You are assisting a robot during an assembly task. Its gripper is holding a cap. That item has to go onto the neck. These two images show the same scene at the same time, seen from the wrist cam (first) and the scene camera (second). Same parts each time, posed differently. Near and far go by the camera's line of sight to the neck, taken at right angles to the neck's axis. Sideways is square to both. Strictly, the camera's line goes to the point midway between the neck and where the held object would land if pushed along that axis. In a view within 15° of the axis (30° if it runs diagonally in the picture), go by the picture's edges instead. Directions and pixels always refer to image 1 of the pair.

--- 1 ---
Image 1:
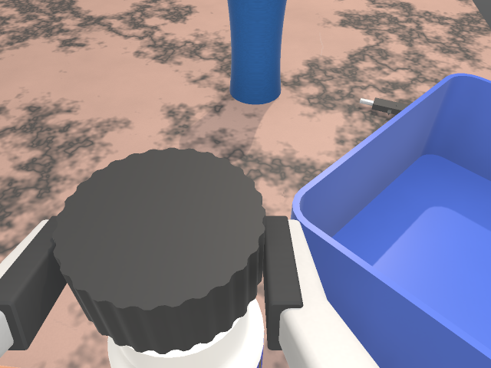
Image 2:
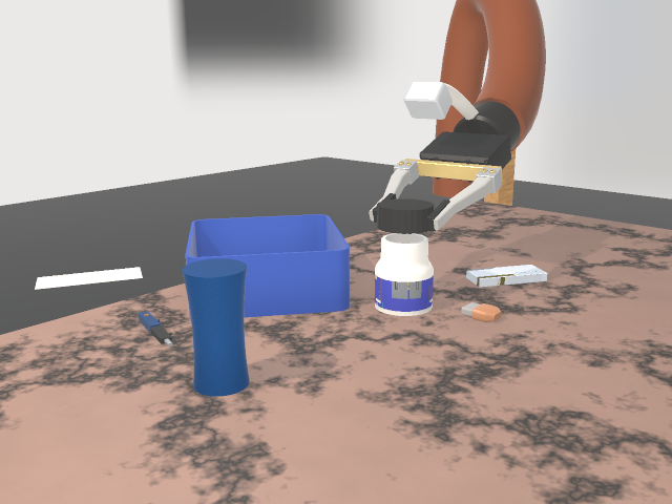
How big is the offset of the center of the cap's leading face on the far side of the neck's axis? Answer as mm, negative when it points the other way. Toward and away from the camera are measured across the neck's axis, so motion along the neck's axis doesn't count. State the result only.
0.0
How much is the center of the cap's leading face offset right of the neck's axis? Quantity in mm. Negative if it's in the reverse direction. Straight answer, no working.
0.0
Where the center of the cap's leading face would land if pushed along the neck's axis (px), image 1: [177, 284]
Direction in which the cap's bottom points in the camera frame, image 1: [0.00, 0.71, 0.70]
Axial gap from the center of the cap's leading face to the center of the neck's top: 10.1 mm

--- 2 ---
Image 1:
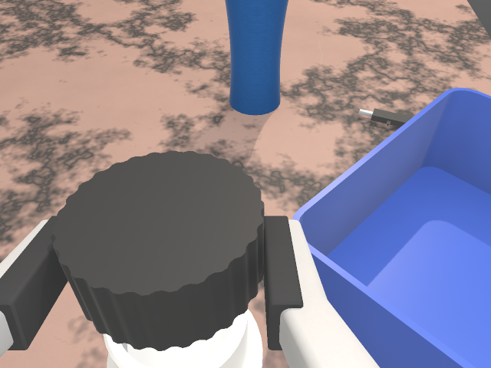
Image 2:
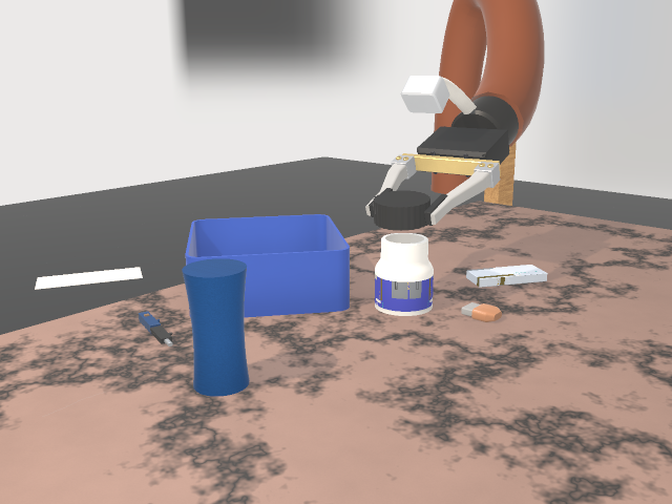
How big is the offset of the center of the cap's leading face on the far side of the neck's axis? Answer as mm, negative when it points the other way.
3.8
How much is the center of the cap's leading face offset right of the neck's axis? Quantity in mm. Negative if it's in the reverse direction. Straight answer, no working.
1.9
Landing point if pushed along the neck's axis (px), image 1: [179, 296]
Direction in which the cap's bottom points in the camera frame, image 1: [0.03, 0.78, 0.63]
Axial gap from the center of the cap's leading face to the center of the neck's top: 16.3 mm

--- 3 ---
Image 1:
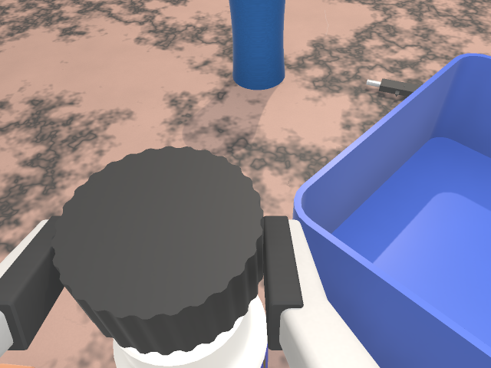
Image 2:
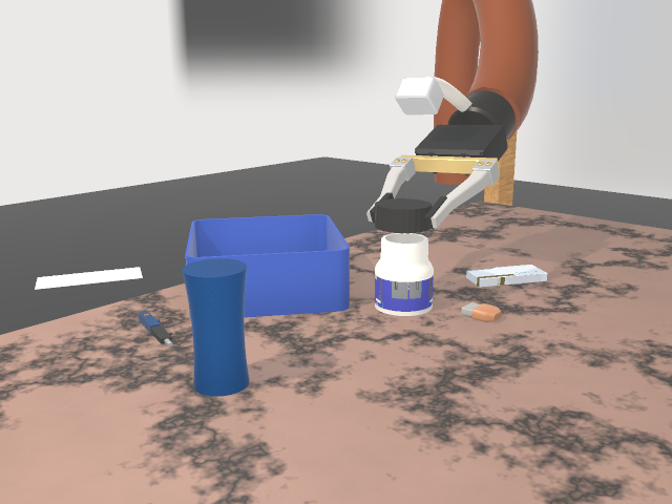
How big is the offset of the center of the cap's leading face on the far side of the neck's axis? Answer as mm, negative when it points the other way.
1.9
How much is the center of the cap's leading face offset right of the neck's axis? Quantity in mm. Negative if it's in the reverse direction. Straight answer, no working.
1.6
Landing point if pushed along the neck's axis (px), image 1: [180, 282]
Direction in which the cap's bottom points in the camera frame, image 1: [0.04, 0.66, 0.75]
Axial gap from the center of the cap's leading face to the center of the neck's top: 10.8 mm

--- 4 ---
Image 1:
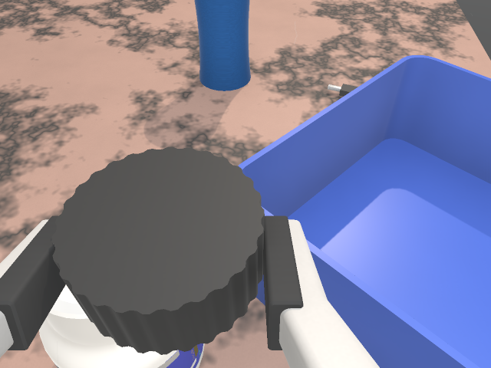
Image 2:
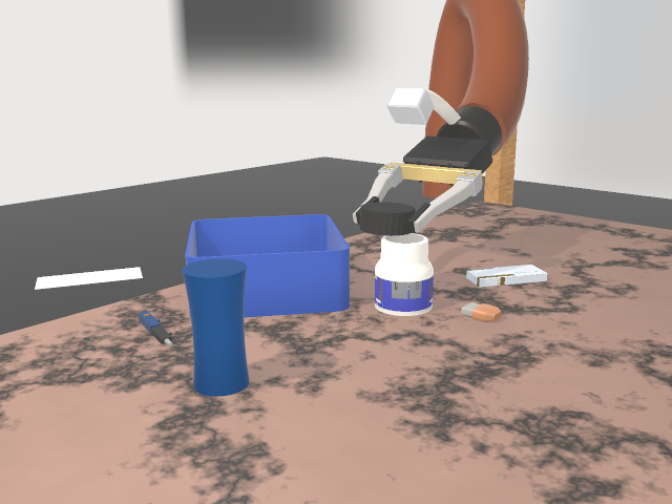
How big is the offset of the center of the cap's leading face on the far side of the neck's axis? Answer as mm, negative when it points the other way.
-15.7
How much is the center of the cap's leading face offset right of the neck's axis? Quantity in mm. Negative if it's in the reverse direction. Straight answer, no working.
17.6
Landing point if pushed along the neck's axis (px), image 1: [174, 270]
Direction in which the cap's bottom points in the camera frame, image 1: [0.02, 0.69, 0.73]
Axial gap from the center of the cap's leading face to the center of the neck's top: 3.6 mm

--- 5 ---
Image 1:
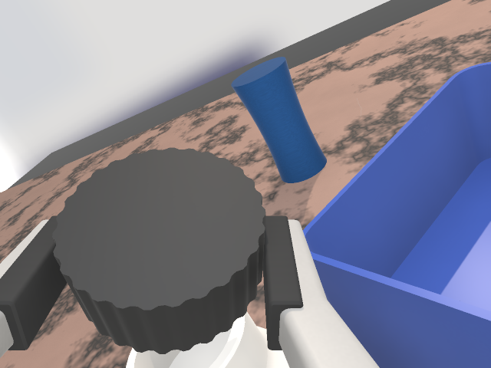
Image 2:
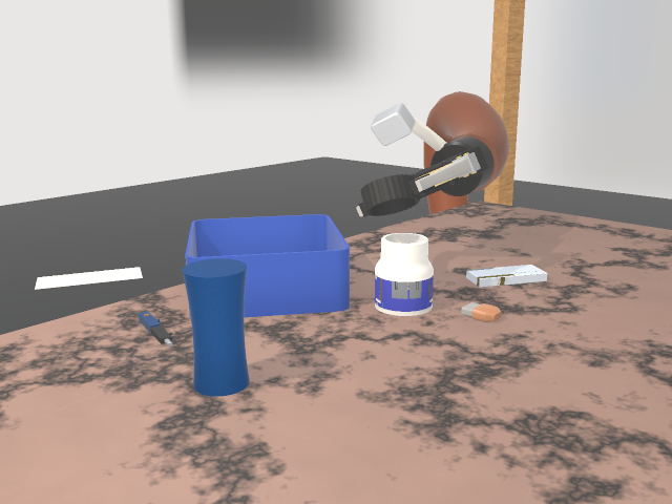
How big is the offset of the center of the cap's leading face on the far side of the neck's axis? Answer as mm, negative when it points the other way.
-7.3
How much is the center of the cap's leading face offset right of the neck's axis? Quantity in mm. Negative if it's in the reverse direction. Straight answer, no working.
10.2
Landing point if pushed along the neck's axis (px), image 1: [219, 328]
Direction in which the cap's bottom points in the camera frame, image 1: [0.00, 0.71, 0.70]
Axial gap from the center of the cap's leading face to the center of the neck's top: 26.8 mm
